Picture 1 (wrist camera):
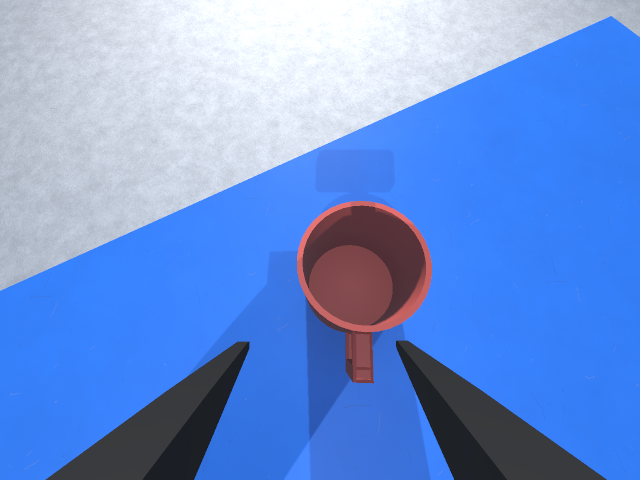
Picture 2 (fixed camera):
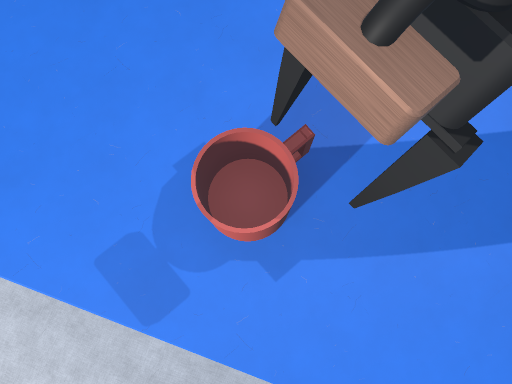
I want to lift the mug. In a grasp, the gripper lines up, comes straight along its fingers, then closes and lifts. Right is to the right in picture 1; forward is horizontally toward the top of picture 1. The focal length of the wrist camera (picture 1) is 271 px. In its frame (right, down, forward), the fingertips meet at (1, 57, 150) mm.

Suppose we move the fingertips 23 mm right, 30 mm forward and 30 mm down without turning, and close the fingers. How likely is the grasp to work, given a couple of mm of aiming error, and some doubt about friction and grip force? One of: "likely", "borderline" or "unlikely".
borderline

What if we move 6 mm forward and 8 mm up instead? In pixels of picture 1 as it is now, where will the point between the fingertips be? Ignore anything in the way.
(322, 332)

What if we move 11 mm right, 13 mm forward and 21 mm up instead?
(344, 317)
